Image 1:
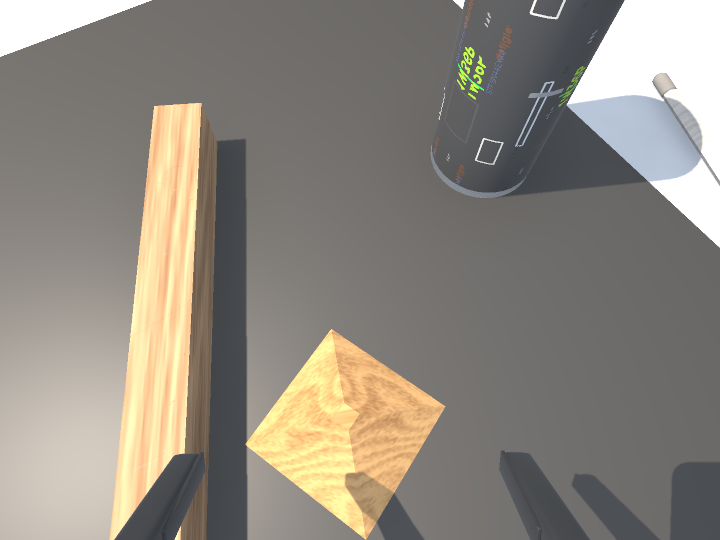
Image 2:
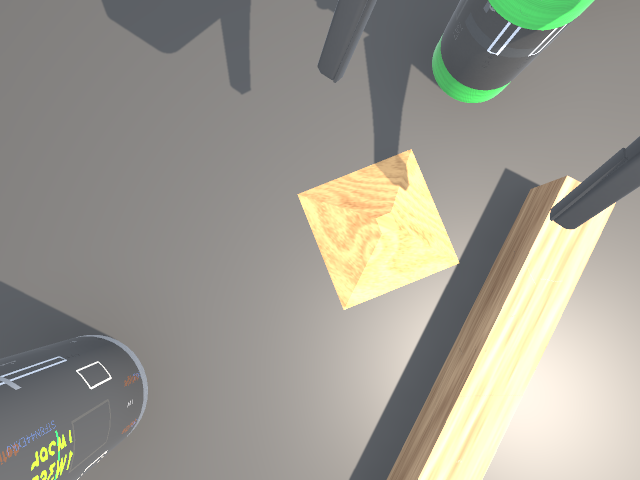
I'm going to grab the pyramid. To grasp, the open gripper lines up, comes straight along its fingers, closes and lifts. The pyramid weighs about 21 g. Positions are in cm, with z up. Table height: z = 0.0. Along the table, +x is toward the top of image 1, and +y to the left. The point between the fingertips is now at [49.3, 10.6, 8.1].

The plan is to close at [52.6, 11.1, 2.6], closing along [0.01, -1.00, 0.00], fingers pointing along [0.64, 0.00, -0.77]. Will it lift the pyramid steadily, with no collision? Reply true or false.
false
